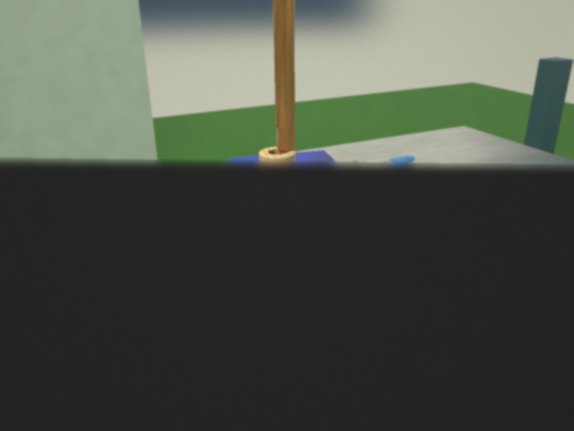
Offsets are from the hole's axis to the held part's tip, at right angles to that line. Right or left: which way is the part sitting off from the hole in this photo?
right

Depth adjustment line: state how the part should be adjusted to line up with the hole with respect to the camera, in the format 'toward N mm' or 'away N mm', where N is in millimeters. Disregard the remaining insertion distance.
toward 2 mm
